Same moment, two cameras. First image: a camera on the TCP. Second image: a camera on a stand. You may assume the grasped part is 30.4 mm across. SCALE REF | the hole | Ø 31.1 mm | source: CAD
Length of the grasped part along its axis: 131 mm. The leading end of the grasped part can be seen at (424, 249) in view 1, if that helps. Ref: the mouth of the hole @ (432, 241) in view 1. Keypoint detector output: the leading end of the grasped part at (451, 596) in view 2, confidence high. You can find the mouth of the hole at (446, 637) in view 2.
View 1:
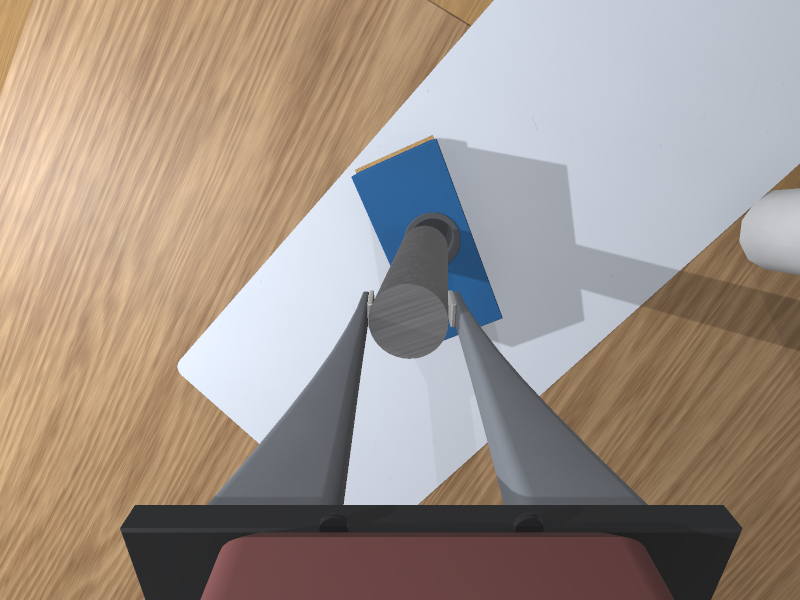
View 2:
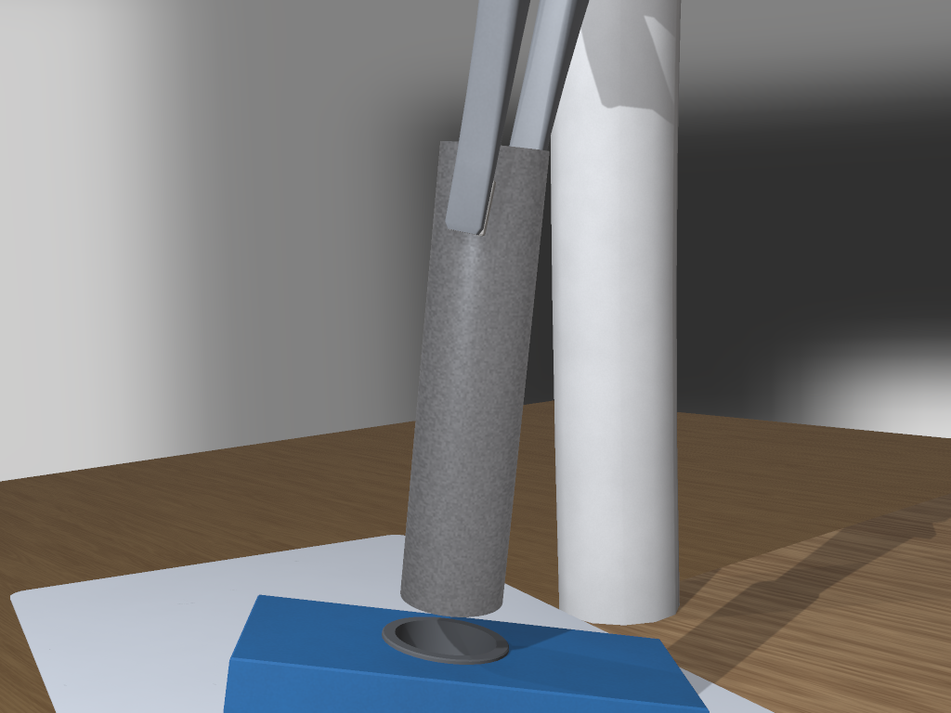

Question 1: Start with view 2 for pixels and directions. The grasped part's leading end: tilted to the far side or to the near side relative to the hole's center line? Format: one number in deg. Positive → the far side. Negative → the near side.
5
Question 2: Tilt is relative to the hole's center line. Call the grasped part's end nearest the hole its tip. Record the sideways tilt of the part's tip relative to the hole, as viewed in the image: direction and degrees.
Right, 2°
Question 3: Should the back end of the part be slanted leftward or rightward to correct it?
It should be slanted rightward.
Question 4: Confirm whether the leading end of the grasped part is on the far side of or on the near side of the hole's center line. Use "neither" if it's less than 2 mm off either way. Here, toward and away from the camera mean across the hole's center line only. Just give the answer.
Near side
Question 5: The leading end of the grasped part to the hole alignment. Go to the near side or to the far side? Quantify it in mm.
6.4 mm to the far side
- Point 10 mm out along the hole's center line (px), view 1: (433, 244)
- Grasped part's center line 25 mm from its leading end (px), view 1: (422, 257)
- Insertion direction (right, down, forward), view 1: [0.01, -0.34, 0.94]
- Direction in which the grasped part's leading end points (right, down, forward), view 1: [0.10, -0.33, 0.94]
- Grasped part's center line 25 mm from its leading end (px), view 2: (459, 515)
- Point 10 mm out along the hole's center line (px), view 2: (450, 604)
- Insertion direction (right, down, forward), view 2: [-0.13, 0.99, 0.07]
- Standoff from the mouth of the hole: 14.3 mm
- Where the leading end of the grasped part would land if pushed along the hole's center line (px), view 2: (445, 644)
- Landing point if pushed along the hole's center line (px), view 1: (423, 244)
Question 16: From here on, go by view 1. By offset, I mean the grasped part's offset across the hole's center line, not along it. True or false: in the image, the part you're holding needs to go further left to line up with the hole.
False
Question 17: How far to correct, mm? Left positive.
-6.1 mm
